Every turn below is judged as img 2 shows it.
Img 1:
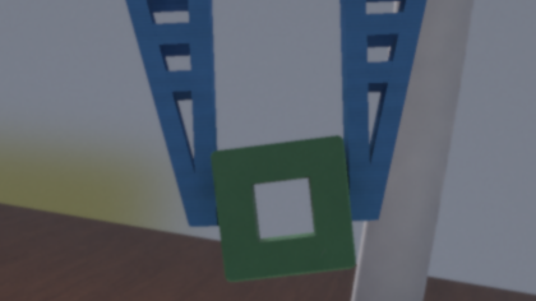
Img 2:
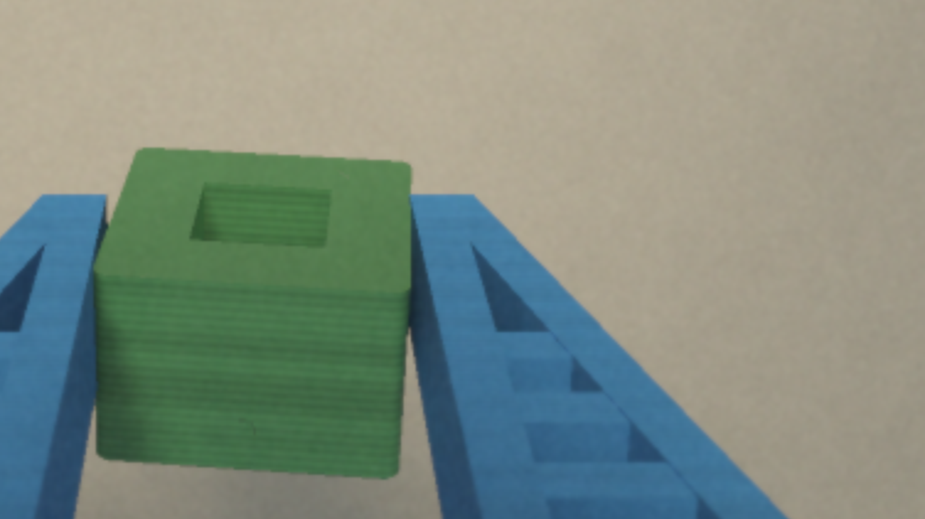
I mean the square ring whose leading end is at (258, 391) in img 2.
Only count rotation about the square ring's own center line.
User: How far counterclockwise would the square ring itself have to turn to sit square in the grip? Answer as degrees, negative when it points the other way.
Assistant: +5
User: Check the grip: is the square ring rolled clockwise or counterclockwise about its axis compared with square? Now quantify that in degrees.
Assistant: clockwise, 5°
